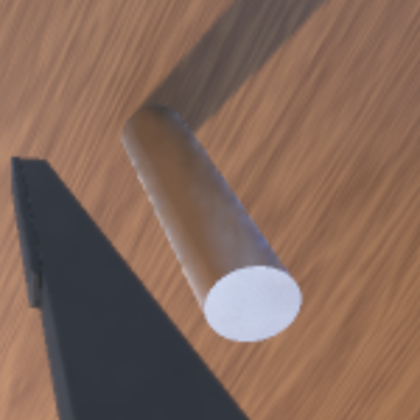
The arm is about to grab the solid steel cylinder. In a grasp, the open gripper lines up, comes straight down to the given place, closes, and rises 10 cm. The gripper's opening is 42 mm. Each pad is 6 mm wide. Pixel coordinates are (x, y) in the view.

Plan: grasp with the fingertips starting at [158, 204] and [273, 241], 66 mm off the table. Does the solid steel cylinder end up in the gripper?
Yes
